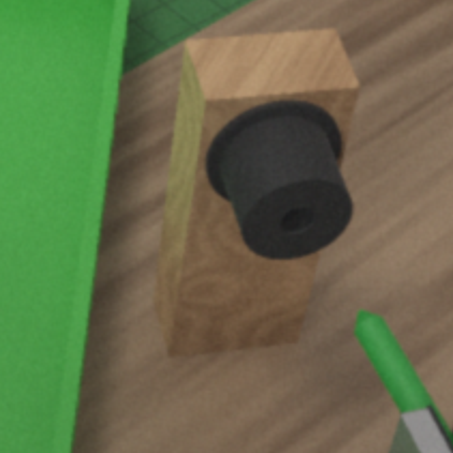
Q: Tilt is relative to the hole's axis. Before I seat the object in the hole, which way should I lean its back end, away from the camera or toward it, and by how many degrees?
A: Toward the camera, by 6.4 degrees.
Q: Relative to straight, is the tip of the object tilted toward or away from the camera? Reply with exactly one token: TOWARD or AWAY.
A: TOWARD
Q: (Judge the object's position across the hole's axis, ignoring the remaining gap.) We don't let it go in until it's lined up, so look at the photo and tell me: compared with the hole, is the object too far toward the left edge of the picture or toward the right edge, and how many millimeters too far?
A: Toward the right edge, 3.6 mm
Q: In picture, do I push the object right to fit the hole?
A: No
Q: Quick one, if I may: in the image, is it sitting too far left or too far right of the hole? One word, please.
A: right
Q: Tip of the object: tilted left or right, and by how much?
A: Left by 8.5°
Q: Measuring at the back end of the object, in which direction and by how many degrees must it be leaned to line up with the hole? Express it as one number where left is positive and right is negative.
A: +8.5°
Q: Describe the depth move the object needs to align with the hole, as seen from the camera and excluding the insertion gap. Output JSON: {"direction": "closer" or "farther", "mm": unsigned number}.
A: {"direction": "closer", "mm": 1.9}
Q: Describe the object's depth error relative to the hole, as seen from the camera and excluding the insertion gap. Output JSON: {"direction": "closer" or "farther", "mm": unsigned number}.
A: {"direction": "farther", "mm": 1.9}
